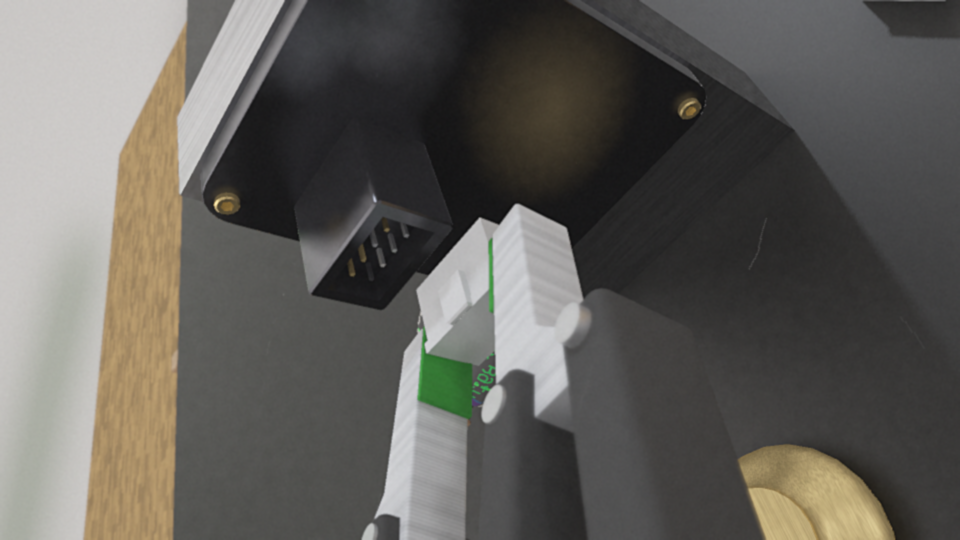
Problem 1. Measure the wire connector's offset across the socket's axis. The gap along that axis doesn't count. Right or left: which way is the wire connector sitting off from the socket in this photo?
right
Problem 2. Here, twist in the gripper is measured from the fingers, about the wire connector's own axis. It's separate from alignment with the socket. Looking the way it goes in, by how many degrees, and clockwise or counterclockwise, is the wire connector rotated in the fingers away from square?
It's rotated 5° clockwise away from square.
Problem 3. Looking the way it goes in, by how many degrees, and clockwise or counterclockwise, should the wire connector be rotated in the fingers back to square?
It should be rotated 5° counterclockwise back to square.
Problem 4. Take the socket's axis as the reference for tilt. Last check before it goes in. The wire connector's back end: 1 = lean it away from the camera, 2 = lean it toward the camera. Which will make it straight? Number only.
1
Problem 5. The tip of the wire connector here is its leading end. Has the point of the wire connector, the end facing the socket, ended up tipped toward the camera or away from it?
Away from it
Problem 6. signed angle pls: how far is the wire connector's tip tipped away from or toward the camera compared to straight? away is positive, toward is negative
+2°
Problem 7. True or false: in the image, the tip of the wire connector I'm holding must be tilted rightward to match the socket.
False
